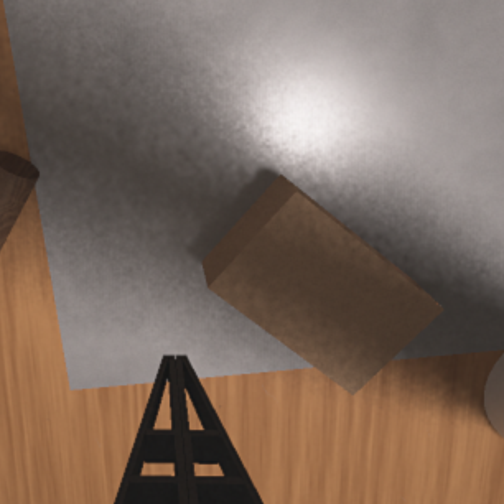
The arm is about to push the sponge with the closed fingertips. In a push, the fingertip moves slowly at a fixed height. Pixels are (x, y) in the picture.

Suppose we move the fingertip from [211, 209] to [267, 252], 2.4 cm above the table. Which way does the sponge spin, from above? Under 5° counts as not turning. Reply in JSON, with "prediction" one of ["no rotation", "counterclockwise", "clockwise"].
{"prediction": "no rotation"}
